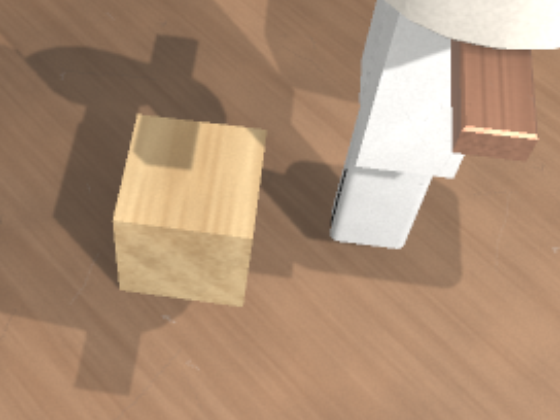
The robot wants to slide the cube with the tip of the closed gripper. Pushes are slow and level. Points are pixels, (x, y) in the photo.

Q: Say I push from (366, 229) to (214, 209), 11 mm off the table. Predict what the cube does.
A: It slides, and turns counterclockwise by about 15° (seen from above).
